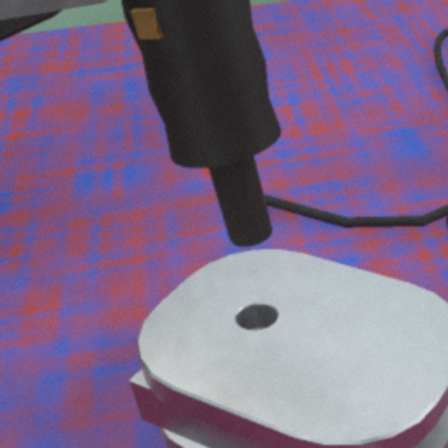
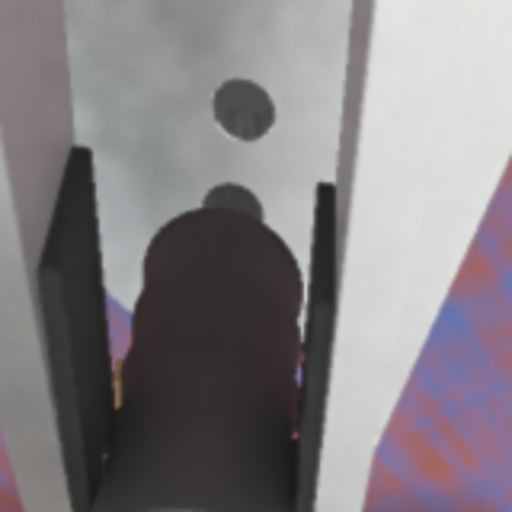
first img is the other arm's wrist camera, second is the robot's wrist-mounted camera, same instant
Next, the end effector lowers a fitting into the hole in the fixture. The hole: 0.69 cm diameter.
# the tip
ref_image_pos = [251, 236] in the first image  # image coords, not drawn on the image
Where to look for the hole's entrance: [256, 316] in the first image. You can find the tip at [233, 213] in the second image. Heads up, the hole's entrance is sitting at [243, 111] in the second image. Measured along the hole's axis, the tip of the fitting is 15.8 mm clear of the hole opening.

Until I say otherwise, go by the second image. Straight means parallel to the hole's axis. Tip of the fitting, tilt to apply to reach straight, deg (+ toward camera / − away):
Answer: 9°

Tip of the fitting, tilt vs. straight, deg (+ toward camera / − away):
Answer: -9°

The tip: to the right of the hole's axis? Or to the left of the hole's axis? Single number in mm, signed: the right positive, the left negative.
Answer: 0

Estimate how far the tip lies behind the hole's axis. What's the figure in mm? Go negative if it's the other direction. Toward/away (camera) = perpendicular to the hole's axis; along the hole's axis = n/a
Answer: +1
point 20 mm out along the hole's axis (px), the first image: [240, 209]
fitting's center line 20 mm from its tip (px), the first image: [214, 102]
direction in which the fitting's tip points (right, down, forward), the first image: [0.19, 0.75, 0.63]
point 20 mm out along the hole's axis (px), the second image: [231, 226]
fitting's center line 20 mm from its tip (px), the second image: [220, 318]
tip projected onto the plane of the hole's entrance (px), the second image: [242, 123]
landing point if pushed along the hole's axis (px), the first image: [263, 318]

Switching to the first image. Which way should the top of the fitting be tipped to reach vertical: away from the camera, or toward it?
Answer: toward
